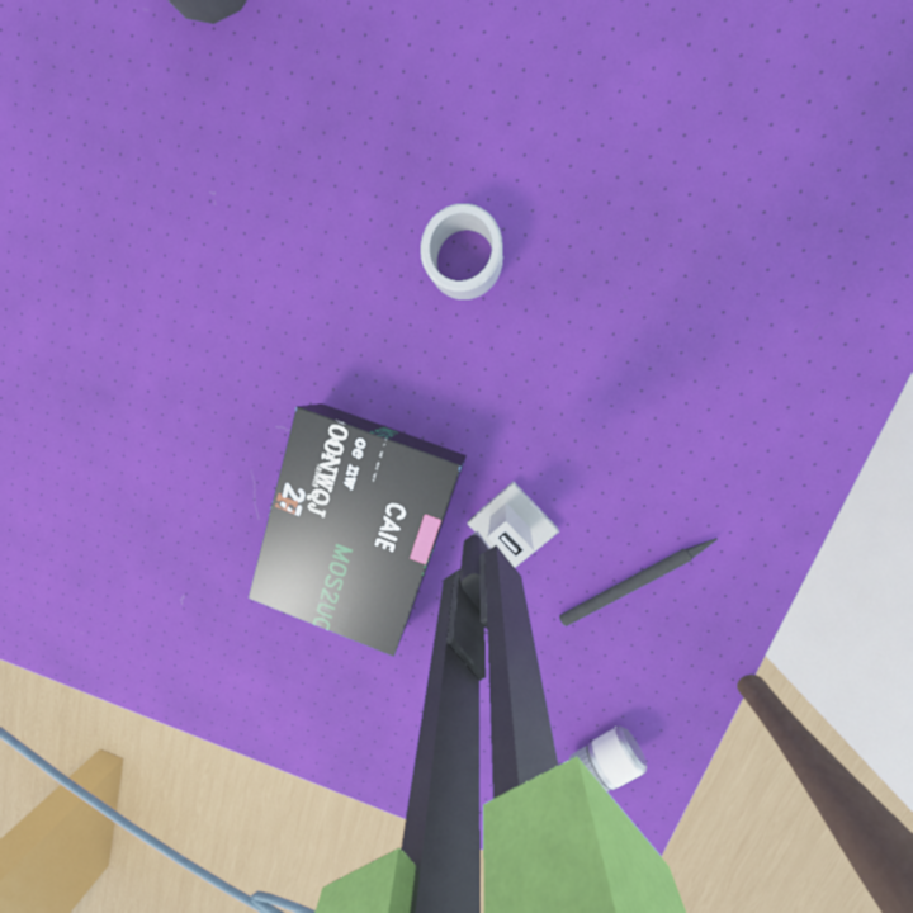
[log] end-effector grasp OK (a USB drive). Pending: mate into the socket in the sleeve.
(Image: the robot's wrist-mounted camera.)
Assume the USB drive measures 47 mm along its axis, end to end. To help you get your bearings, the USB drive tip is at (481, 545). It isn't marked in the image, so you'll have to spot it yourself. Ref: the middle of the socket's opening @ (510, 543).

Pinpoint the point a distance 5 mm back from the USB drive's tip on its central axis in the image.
(482, 549)

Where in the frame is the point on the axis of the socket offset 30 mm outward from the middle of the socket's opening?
(511, 573)

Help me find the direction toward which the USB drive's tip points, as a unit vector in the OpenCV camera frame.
[0.08, -0.11, 0.99]

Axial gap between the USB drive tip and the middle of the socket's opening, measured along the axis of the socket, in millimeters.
26.0 mm

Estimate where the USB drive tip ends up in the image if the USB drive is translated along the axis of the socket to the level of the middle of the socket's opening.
(485, 523)

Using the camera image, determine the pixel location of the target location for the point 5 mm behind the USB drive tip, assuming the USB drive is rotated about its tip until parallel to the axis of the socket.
(481, 549)

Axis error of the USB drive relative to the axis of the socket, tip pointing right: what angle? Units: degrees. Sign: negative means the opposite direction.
-4

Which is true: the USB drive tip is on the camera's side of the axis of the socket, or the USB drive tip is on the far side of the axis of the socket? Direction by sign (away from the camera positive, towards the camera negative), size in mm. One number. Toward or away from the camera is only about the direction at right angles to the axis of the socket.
-9.1

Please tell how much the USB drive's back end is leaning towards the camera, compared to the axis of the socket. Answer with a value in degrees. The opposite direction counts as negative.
4

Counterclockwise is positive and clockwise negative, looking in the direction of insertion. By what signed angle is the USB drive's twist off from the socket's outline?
-7°

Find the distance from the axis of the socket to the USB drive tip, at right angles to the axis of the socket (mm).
15.3
